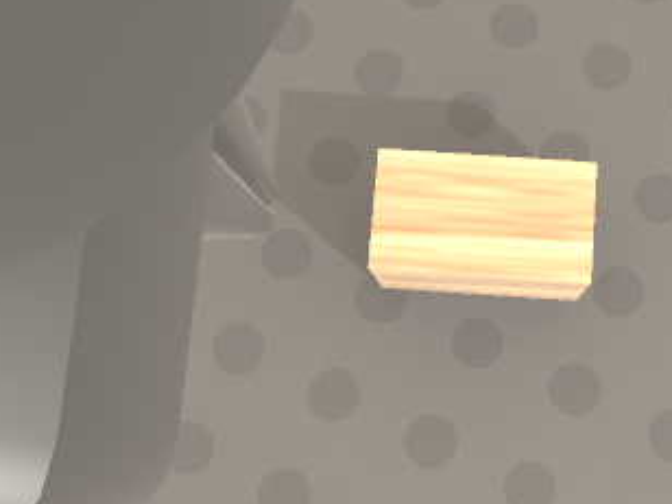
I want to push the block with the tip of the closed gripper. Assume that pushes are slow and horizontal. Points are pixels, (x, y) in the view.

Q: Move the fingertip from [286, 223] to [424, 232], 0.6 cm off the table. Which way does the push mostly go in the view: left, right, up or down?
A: right

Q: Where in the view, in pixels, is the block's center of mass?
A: [483, 229]

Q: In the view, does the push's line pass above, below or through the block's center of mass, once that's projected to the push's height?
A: Through it

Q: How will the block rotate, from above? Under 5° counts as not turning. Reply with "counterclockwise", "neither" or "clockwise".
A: neither
